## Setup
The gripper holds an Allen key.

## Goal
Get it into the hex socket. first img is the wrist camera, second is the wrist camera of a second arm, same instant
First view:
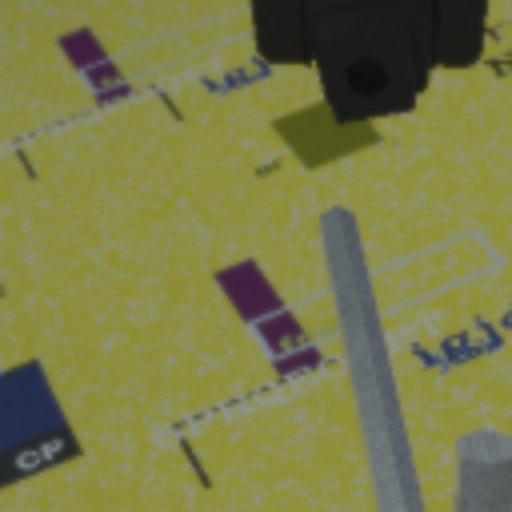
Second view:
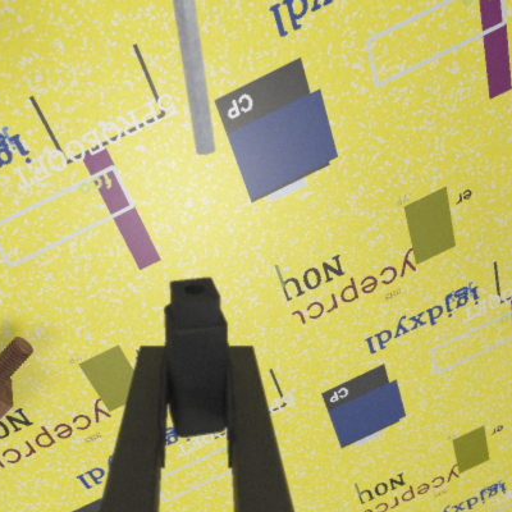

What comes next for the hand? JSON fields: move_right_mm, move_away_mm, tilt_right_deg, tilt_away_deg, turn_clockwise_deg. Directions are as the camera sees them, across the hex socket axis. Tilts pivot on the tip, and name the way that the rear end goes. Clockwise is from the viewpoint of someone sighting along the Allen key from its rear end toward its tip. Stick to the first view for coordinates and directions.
{"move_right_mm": 2.5, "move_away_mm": -1.8, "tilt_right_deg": -8, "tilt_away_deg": 2, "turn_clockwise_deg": -14}
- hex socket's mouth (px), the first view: (367, 76)
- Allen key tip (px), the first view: (336, 223)
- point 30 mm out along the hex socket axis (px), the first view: (361, 215)
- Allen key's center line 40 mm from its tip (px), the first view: (386, 445)
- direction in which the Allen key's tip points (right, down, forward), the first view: [-0.15, -0.64, 0.75]
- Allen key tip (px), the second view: (206, 151)
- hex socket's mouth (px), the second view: (194, 289)
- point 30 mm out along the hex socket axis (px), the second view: (192, 148)
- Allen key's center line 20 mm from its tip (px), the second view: (189, 38)
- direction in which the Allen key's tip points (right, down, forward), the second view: [0.15, 0.78, 0.60]
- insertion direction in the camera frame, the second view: [0.01, 0.81, 0.59]
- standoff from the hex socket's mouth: 28.8 mm
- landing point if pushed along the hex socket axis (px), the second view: (206, 285)
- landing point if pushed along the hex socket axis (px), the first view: (344, 90)
